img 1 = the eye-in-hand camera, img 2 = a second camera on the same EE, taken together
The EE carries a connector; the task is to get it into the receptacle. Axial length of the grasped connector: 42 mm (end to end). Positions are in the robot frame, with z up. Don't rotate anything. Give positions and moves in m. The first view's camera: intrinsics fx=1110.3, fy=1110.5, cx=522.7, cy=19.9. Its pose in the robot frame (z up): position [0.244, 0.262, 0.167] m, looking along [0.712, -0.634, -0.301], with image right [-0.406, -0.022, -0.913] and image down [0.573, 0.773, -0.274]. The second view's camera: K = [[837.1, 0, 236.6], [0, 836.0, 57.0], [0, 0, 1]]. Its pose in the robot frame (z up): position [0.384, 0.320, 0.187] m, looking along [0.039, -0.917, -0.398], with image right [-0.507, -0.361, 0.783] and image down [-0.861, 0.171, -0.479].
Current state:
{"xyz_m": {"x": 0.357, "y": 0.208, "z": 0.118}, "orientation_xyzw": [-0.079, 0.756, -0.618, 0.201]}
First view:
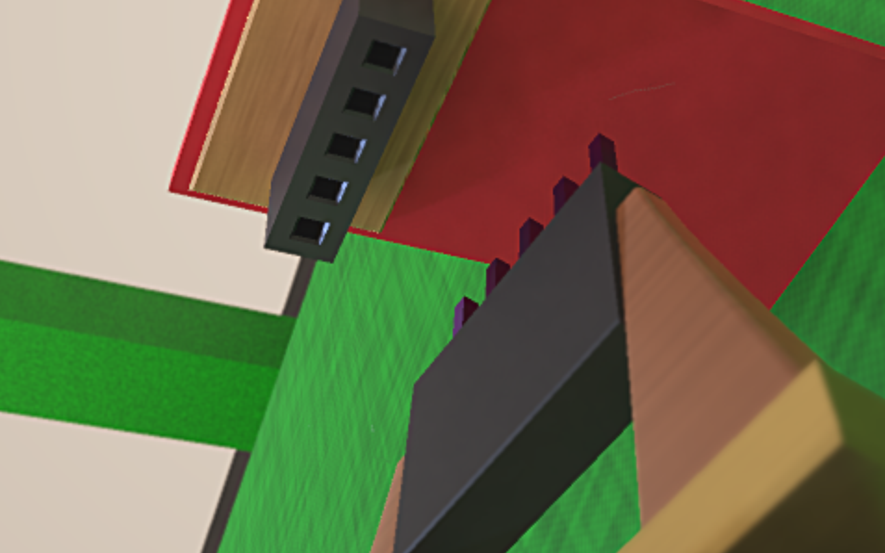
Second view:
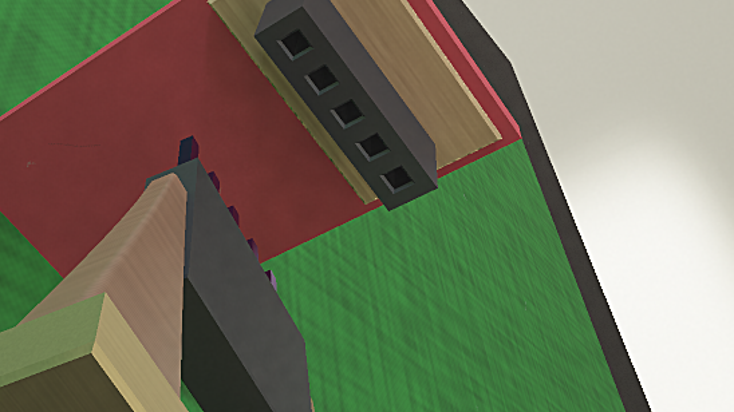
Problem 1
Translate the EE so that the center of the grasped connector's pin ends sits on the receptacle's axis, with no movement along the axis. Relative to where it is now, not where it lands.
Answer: {"x": 0.002, "y": 0.001, "z": 0.026}

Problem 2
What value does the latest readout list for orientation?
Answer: [-0.079, 0.756, -0.618, 0.201]
